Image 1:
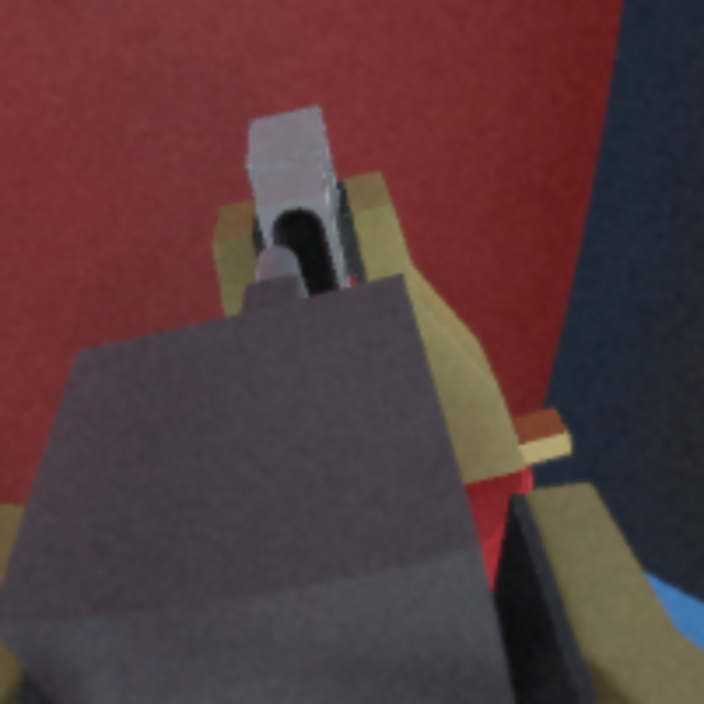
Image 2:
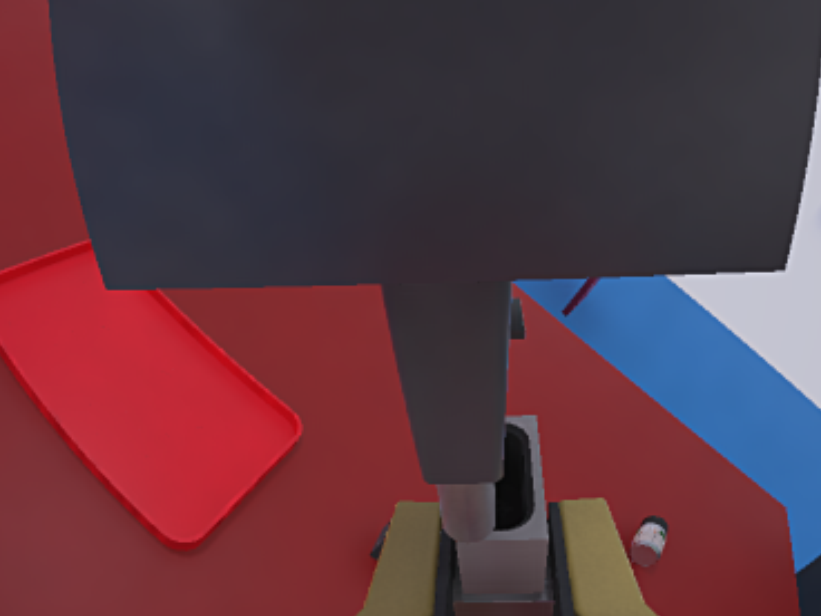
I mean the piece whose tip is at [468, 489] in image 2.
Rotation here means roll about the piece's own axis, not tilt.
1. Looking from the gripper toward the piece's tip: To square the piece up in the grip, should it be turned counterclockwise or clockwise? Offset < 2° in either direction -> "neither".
Clockwise
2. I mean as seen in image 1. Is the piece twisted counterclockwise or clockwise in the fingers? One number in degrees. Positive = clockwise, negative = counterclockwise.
-14
